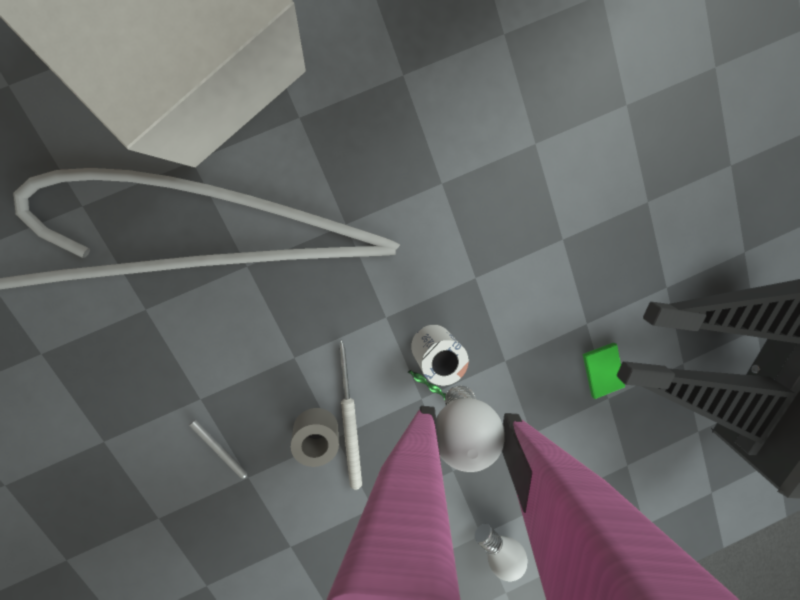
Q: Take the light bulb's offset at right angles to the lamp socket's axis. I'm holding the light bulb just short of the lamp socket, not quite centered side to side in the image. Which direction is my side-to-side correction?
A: Rightward.
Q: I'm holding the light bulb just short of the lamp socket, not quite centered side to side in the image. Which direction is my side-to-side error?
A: Leftward.
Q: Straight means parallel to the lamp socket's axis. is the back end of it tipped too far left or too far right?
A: left
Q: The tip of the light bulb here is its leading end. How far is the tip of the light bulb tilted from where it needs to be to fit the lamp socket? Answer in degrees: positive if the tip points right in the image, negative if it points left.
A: +11°
